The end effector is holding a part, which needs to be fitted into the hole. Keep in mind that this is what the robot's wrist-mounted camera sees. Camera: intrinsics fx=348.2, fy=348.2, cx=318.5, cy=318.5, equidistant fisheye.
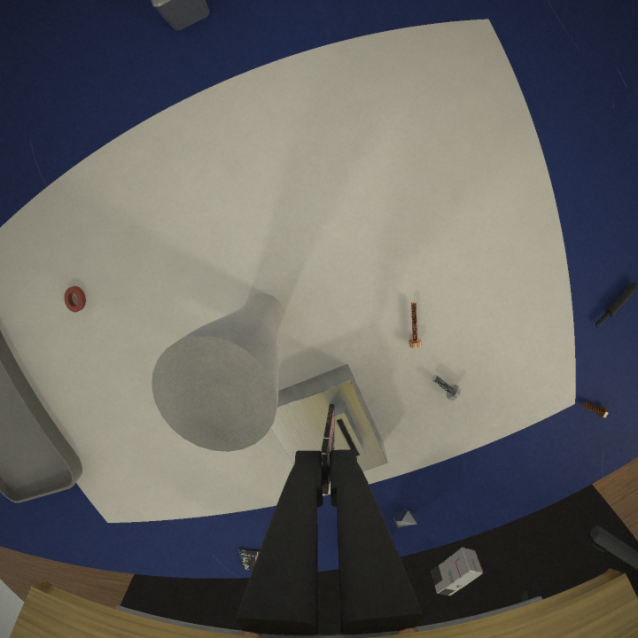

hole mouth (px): (347, 438)
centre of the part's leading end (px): (332, 425)
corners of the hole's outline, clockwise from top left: (336, 421), (341, 419), (358, 454), (354, 456)
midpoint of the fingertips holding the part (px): (325, 460)
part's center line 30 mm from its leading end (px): (325, 470)
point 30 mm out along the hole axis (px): (351, 477)
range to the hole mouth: 18.0 cm
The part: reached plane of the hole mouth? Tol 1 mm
no
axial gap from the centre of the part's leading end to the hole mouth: 11.3 mm
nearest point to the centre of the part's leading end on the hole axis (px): (349, 452)
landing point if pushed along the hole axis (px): (331, 413)
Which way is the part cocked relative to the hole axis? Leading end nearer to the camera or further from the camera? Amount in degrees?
nearer, 2°
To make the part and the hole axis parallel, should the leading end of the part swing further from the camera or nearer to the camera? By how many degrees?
further, 2°
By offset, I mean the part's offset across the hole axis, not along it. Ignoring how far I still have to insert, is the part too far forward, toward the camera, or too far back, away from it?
It's too far forward.
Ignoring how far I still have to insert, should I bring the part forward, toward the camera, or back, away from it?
I should bring it back.
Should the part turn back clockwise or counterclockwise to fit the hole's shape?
counterclockwise
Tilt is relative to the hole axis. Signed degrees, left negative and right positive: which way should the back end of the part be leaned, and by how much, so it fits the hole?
+6°
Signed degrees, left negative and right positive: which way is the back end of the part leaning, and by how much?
-6°
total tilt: 7°
